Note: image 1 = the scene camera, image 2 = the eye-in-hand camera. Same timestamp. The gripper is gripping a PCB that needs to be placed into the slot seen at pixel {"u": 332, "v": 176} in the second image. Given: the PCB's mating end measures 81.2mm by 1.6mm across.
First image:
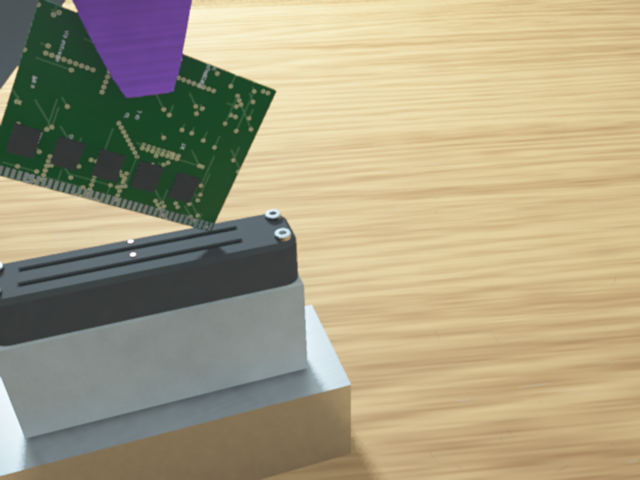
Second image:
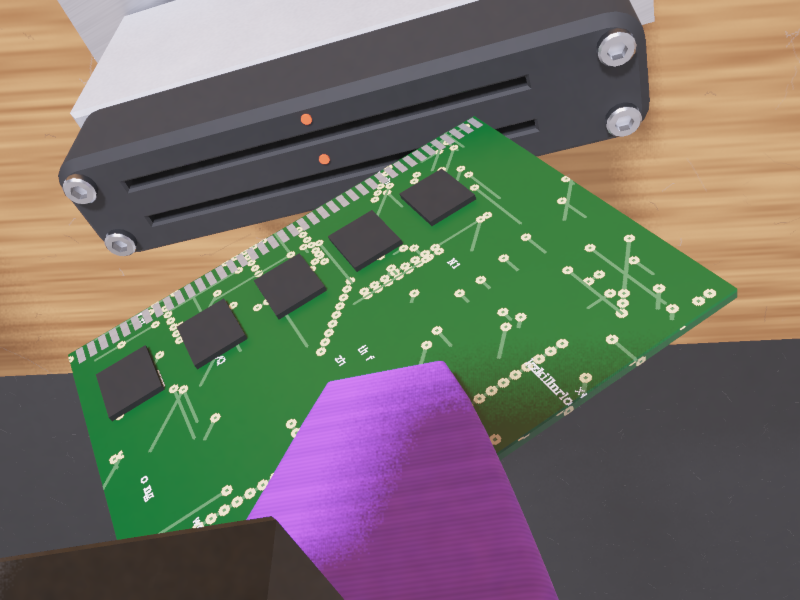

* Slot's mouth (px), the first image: [134, 261]
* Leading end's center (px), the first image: [107, 203]
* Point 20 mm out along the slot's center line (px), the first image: [124, 216]
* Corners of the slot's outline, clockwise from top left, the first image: [23, 282], [237, 239], [238, 242], [23, 285]
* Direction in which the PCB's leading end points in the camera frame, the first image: [-0.44, 0.82, 0.37]
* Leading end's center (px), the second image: [283, 231]
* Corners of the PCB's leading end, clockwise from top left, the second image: [77, 347], [465, 120], [467, 127], [83, 353]
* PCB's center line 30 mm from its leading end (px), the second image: [357, 327]
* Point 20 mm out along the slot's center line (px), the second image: [325, 242]
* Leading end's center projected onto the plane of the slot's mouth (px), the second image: [295, 155]
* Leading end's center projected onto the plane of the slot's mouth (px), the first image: [118, 254]
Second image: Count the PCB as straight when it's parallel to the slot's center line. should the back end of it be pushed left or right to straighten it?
left
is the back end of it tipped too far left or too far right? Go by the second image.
right
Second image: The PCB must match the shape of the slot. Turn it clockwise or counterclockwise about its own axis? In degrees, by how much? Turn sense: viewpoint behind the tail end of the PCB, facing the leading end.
0°
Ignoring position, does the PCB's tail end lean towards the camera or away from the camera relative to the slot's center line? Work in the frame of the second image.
Towards
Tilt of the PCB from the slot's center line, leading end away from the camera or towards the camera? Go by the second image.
Away
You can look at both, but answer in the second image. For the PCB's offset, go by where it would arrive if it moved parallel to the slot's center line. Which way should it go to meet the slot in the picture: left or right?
Right
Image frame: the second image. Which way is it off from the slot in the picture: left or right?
Left
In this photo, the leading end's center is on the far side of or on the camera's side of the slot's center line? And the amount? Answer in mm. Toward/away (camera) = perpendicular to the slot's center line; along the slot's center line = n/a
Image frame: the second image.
Camera's side, 3.5 mm
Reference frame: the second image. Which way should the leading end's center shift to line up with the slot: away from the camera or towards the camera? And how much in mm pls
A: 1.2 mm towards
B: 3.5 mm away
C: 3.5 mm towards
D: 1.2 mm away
B
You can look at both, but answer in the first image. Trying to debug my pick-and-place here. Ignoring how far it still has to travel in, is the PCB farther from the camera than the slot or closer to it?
Farther
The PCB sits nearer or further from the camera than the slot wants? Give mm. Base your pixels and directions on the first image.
Further, 6.8 mm.
